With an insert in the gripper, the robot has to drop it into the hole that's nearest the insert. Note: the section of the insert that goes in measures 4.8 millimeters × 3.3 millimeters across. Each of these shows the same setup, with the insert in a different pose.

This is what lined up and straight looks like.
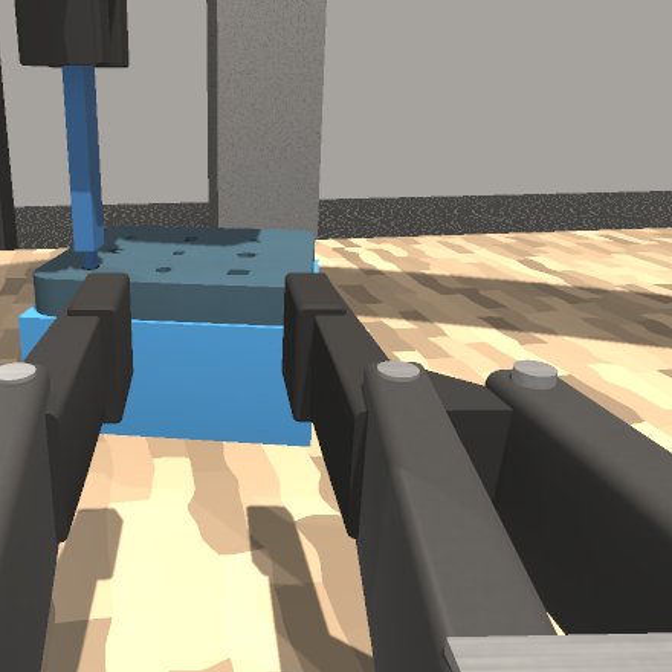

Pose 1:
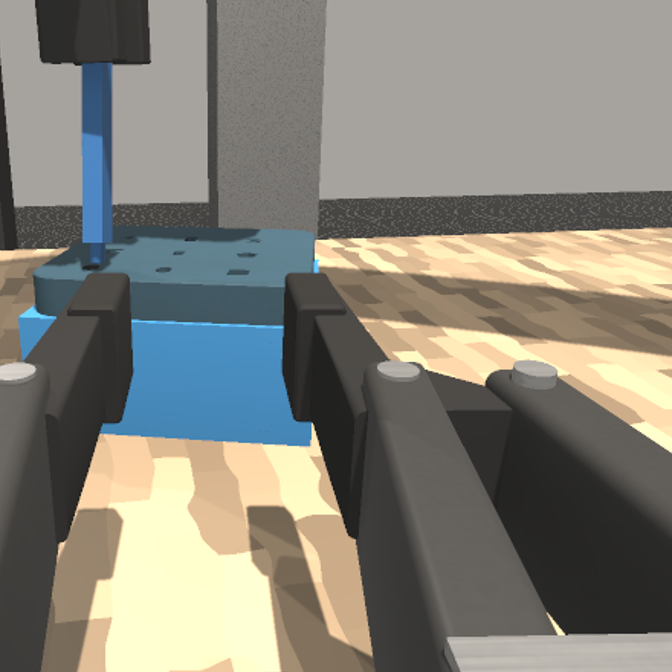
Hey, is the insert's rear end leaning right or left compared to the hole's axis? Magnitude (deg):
Right, 3°

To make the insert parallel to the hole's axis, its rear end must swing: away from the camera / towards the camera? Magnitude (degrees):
Towards, 11°

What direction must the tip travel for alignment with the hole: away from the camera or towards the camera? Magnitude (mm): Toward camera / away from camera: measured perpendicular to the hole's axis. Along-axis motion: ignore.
Away, 3.2 mm
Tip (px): [97, 262]
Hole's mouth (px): [90, 267]
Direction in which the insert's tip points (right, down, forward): [-0.02, 0.99, 0.12]

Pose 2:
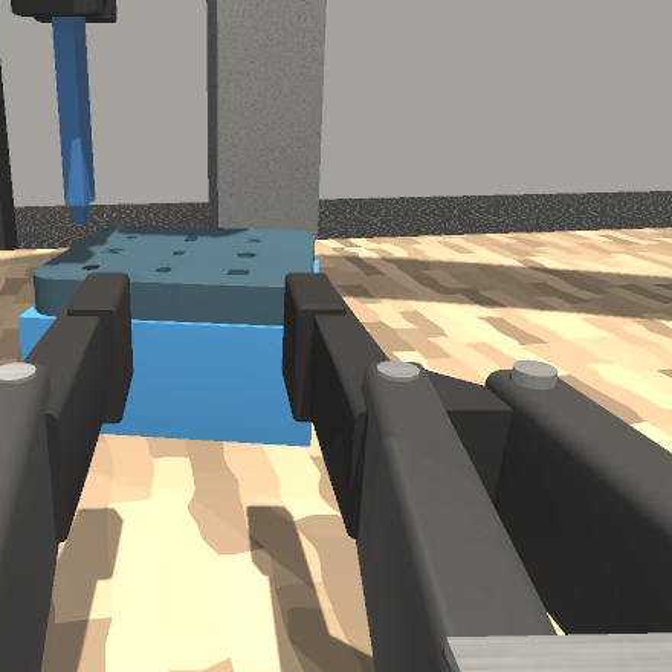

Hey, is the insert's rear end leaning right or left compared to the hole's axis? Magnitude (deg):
0°

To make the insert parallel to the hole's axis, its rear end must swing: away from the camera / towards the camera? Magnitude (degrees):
0°

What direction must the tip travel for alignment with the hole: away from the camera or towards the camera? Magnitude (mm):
Towards, 4.1 mm
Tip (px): [81, 222]
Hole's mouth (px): [90, 267]
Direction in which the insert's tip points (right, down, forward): [0.00, 0.95, 0.31]

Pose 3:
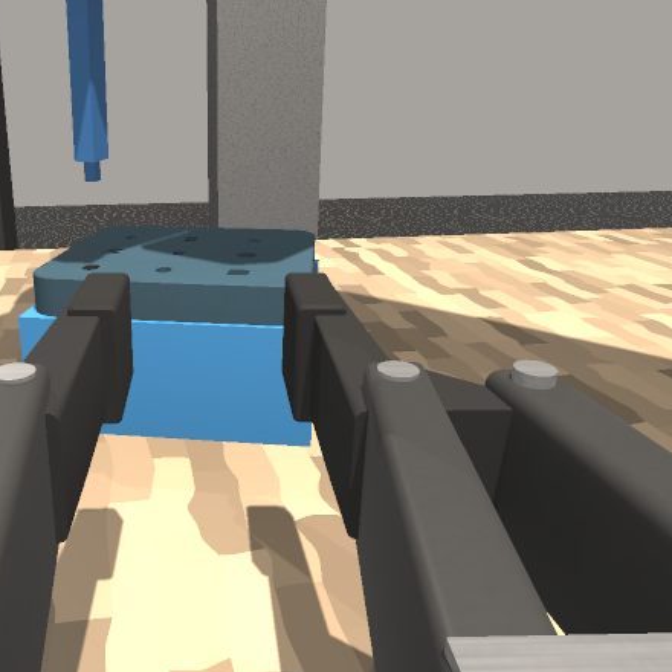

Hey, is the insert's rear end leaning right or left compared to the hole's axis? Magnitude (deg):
Right, 1°

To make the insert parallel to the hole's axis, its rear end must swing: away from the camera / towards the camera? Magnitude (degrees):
Away, 2°

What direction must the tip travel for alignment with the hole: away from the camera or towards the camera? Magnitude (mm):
Towards, 0.8 mm
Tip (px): [92, 180]
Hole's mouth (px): [90, 267]
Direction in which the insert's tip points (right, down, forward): [-0.02, 0.94, 0.34]

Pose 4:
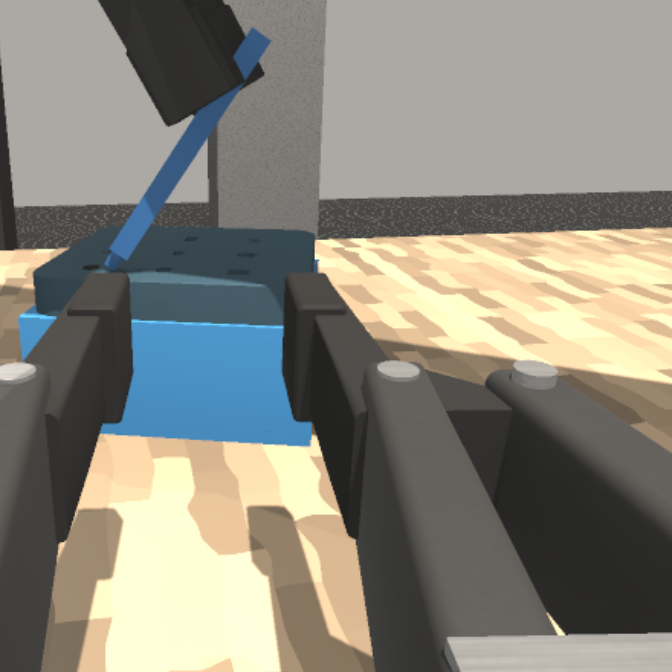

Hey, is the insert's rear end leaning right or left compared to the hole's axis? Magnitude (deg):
Right, 33°

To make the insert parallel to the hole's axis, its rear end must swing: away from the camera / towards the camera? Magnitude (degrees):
Away, 12°

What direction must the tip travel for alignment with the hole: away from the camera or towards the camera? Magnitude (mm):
Away, 3.8 mm
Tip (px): [110, 265]
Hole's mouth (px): [90, 267]
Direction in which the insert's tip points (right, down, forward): [-0.57, 0.76, 0.32]

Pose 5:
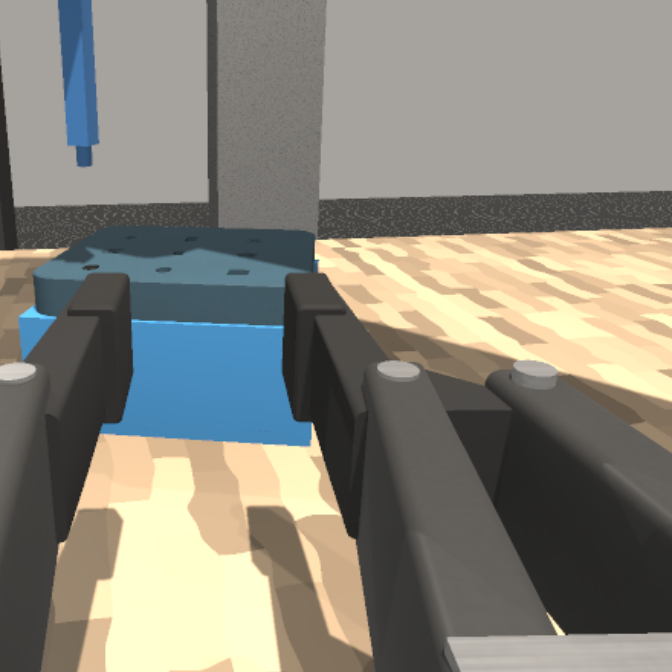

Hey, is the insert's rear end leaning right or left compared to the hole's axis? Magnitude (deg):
0°

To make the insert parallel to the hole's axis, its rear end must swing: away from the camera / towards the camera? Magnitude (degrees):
0°

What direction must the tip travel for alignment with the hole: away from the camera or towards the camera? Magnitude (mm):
0.0 mm
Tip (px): [84, 165]
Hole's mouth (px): [90, 267]
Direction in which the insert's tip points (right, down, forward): [0.00, 0.95, 0.30]

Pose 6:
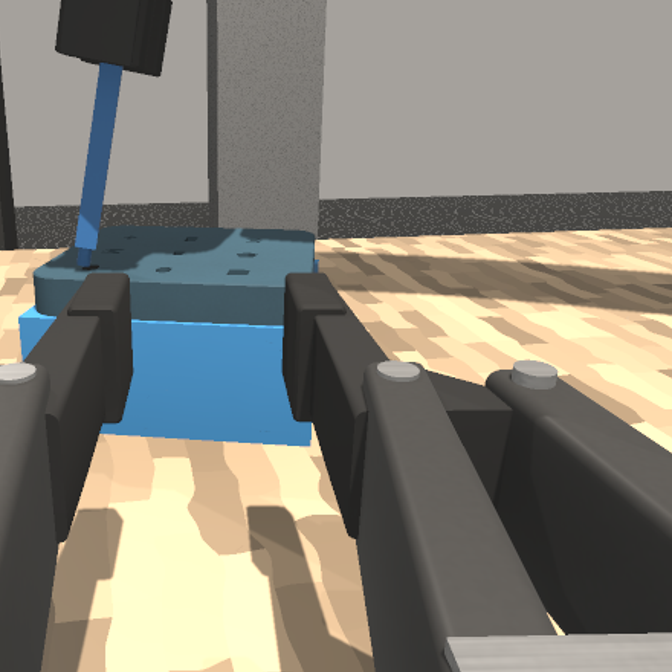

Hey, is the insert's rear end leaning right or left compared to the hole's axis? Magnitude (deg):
Right, 11°

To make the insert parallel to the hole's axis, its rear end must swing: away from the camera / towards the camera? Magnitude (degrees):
0°

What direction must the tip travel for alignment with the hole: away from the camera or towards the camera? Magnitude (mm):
Away, 1.8 mm
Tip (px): [83, 264]
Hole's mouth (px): [90, 267]
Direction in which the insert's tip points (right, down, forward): [-0.19, 0.95, 0.26]

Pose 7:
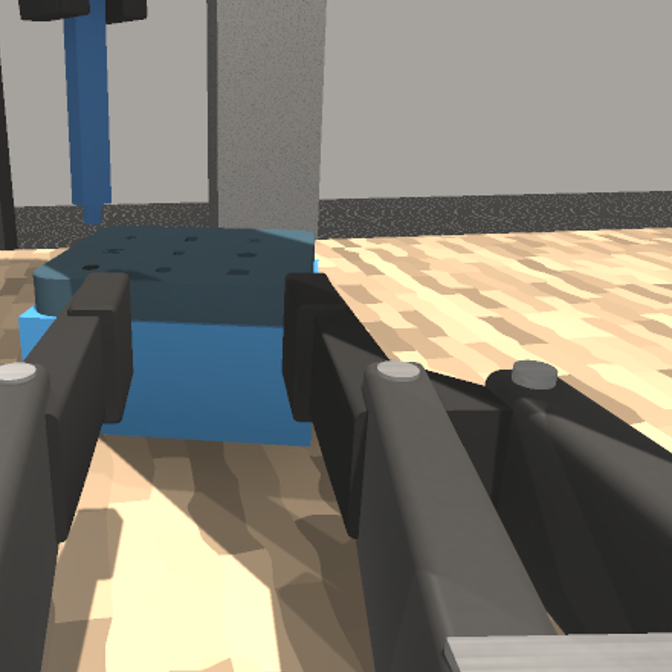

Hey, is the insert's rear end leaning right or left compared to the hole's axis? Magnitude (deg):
Right, 1°

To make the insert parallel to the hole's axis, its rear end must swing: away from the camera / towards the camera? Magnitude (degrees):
0°

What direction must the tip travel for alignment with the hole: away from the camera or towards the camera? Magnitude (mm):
Towards, 3.1 mm
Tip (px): [92, 223]
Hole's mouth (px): [90, 267]
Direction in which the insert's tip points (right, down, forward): [-0.02, 0.95, 0.30]
